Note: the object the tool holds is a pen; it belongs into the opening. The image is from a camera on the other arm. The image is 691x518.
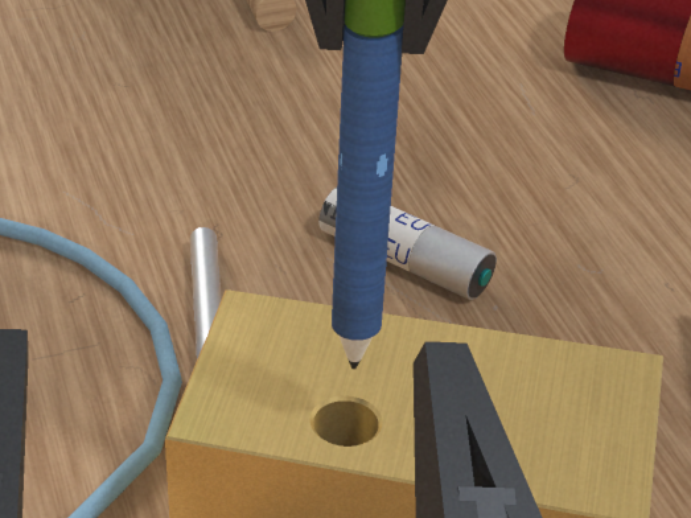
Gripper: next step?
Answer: It's lined up and straight, so slide it straight in.
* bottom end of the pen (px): x=353, y=367
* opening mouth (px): x=346, y=420
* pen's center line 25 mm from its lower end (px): x=359, y=271
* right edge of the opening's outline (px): x=378, y=423
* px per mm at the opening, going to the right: 4.8
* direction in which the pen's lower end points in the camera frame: [0.09, 0.70, 0.71]
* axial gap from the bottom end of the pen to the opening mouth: 16.6 mm
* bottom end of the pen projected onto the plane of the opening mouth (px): x=349, y=425
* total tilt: 1 degree
